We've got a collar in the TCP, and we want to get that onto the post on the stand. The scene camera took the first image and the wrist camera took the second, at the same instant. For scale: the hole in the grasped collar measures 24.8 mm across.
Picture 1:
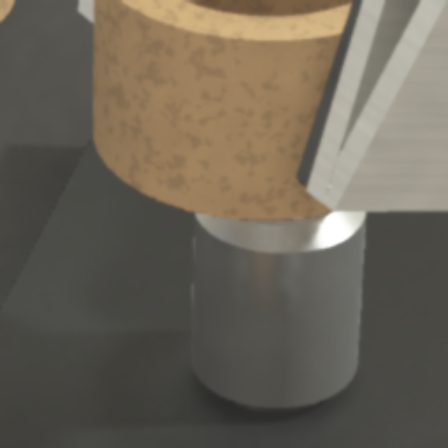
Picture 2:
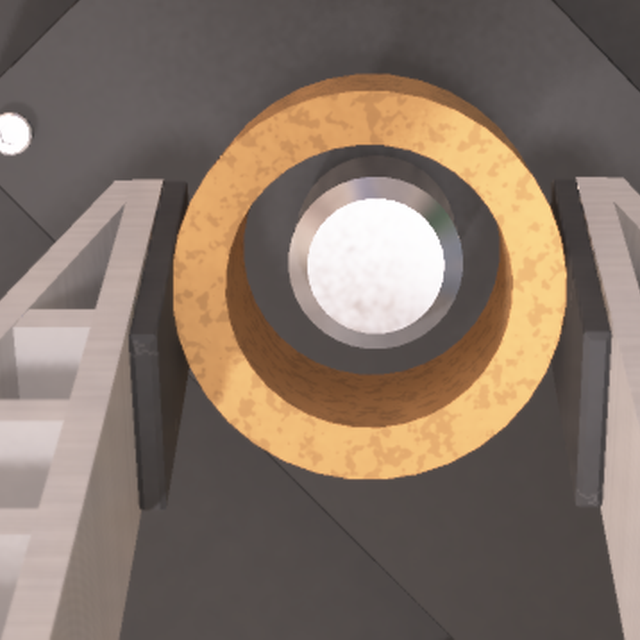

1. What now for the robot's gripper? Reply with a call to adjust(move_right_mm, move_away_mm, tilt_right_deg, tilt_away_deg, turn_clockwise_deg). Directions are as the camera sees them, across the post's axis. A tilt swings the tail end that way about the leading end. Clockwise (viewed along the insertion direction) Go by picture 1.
adjust(2.4, 2.0, 0, 0, 0)
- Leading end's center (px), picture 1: (259, 132)
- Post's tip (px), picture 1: (280, 190)
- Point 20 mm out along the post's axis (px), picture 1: (287, 21)
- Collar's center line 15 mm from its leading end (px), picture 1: (265, 3)
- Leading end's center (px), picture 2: (371, 249)
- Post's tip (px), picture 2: (375, 266)
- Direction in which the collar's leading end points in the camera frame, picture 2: [-0.01, -0.12, 0.99]
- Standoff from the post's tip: 8.2 mm
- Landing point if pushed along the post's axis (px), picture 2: (372, 236)
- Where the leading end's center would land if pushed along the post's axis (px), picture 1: (257, 200)
